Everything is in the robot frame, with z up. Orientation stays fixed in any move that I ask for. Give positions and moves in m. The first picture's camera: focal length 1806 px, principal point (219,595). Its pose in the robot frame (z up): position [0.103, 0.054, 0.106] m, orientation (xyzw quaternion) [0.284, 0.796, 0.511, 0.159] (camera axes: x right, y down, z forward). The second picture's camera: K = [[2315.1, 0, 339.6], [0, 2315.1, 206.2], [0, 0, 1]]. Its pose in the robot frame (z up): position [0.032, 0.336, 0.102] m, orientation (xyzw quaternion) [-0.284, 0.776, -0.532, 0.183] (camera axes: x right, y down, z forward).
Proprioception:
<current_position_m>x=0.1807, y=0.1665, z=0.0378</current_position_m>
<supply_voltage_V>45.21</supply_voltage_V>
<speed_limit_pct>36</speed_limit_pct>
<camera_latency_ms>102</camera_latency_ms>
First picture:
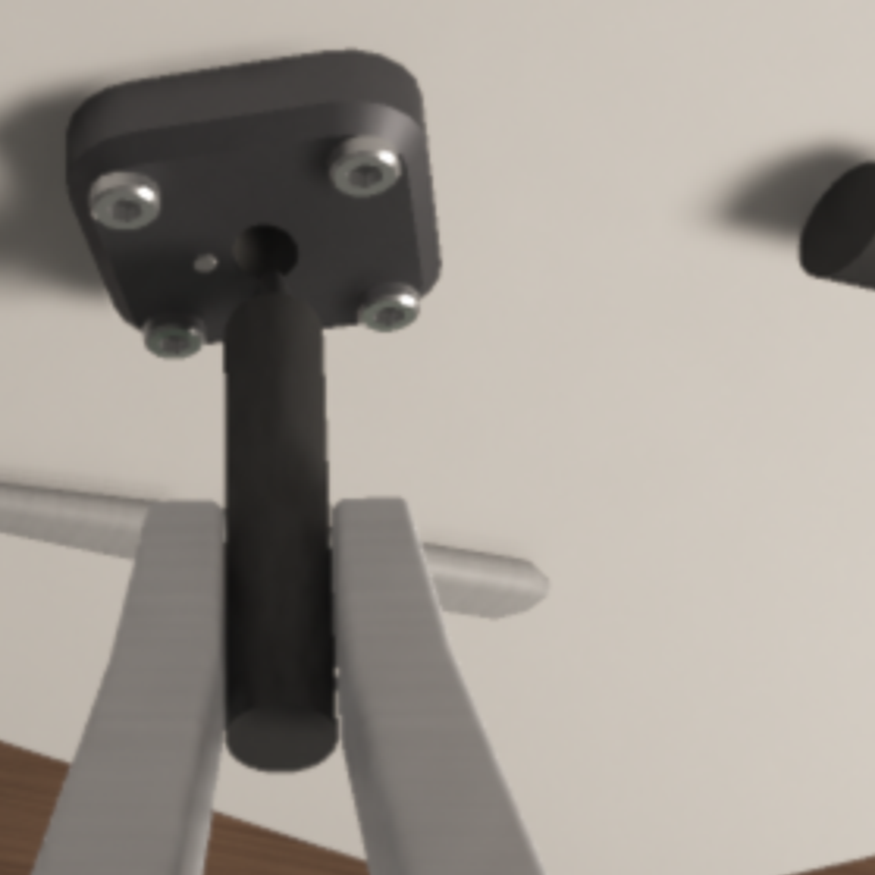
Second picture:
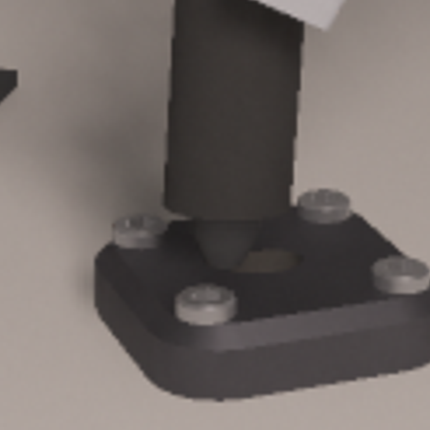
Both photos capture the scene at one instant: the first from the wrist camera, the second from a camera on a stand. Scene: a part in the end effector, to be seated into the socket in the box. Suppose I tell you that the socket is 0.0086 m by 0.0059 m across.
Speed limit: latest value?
36%

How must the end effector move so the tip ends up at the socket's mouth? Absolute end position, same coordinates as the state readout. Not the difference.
x=0.1785, y=0.1626, z=0.0375
